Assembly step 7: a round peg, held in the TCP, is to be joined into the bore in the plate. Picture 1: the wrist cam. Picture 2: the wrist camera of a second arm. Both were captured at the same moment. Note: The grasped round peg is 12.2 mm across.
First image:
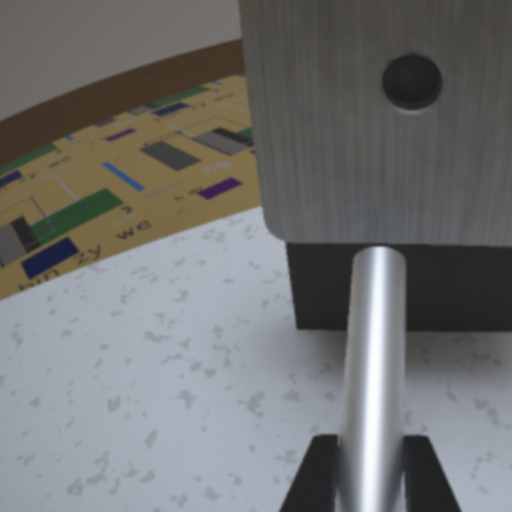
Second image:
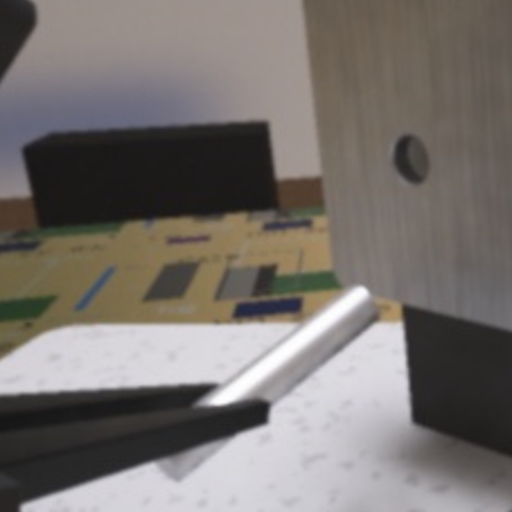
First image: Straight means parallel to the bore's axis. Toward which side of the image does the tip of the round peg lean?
Right
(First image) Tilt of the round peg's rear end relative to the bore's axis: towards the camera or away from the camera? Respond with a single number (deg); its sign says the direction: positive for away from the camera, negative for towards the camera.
17
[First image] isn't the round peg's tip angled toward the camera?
yes
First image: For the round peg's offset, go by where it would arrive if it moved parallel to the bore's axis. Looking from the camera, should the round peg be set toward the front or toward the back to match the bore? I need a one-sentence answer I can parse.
It should be set toward the front.
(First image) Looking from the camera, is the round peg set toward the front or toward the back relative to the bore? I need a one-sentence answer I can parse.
It is set toward the back.
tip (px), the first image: (379, 263)
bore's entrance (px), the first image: (412, 83)
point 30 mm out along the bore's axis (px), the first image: (422, 132)
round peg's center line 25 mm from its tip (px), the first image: (375, 361)
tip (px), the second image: (363, 304)
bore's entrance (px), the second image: (409, 160)
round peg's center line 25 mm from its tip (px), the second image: (295, 358)
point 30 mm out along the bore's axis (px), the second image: (322, 180)
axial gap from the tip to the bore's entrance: 15.0 mm
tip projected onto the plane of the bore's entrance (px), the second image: (402, 289)
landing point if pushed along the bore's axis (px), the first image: (380, 228)
